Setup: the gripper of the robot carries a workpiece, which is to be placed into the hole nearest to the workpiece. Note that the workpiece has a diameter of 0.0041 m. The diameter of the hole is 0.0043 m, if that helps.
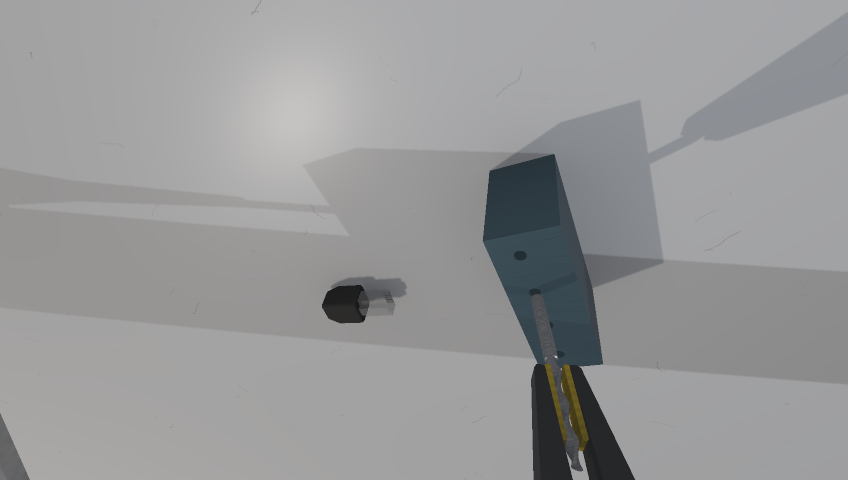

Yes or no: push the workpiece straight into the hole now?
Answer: No. Swing the workpiece's tail end 8° left and 3° away from the camera, pivoting on its leading end. Move the workpiece 0.6 mm left. Then slide it straight in.
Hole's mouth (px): (534, 292)
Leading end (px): (536, 297)
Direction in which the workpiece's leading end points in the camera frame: [0.02, -0.62, 0.79]
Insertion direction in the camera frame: [0.16, -0.67, 0.73]
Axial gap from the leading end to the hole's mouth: 2.4 mm
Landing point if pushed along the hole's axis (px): (536, 292)
